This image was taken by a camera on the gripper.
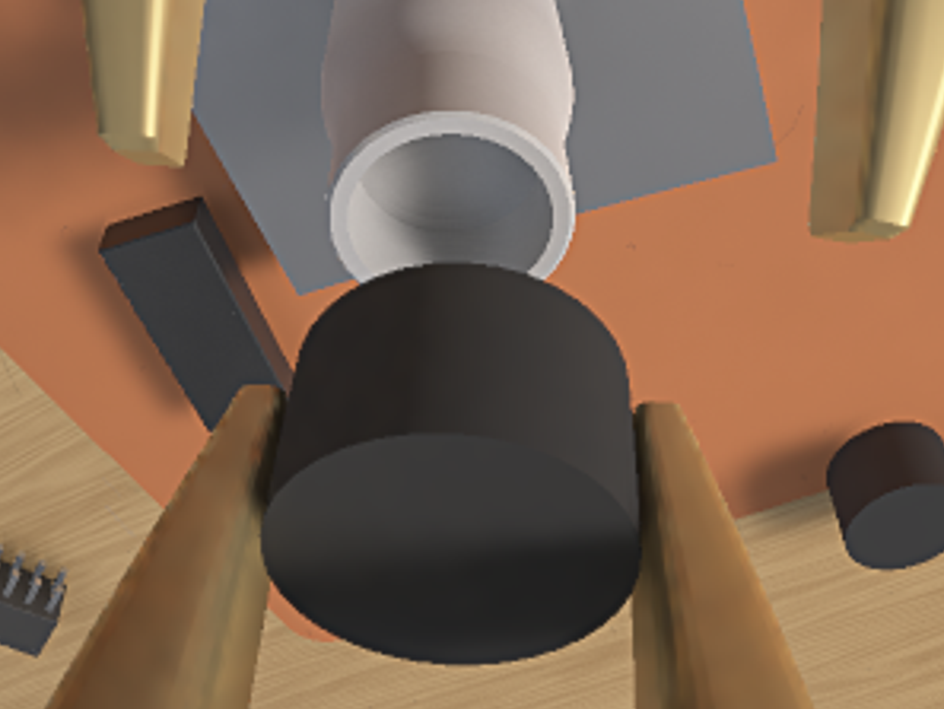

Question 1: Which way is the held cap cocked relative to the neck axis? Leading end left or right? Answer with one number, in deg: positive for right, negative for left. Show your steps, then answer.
Leading end at (461, 393)
20 mm back along its center line: (452, 520)
If it were straight, that would be at (465, 517)
The difference has a component of 12.4 px left
At about 9.05 px/mm, that's 12.4 / 9.05 = 1.4 mm
Its tail end leans asin(1.4 / 20) = 4° that way, so its leading end points right
Final answer: 4
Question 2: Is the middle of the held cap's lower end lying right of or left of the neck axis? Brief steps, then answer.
Leading end at (461, 393), neck at (450, 222)
Gap along the axis ≈ 35.8 mm
Pushed straight on, it lands at (456, 225)
Its miss has a component of 5.7 px right
Scale that way ≈ 6.86 px/mm
Offset = 5.7 / 6.86 = 0.8 mm
Final answer: Right
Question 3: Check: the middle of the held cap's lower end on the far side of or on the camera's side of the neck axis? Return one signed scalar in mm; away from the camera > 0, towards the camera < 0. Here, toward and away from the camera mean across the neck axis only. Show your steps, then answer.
Leading end at (461, 393), neck at (450, 222)
Gap along the axis ≈ 35.8 mm
Pushed straight on, it lands at (456, 225)
Its miss has a component of 3.9 px away from the camera
Scale that way ≈ 5.58 px/mm
Offset = 3.9 / 5.58 = 0.7 mm
Final answer: 0.7
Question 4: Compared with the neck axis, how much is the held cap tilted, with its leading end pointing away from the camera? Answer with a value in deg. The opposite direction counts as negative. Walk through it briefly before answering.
If it were straight, the held cap would be seen about 43° from end-on
It's seen about 45° from end-on
Its tail end leans 45 - 43 = 2° away from the camera, so its leading end points towards the camera
Final answer: -2
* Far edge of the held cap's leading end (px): (464, 500)
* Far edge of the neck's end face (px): (453, 314)
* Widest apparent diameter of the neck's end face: 240 px
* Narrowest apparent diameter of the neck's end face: 196 px
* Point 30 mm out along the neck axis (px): (453, 357)
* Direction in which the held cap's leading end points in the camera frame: [0.07, -0.77, 0.64]
